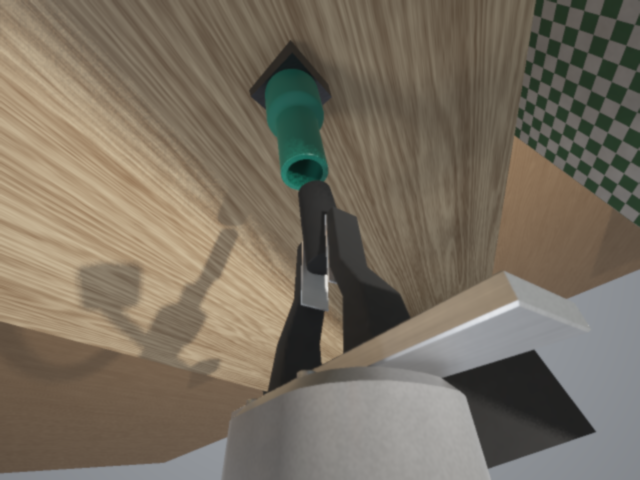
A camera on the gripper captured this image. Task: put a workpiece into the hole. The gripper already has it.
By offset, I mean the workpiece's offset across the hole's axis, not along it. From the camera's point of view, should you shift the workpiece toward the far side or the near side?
The near side

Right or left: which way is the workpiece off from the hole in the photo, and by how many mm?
Right, 3.0 mm
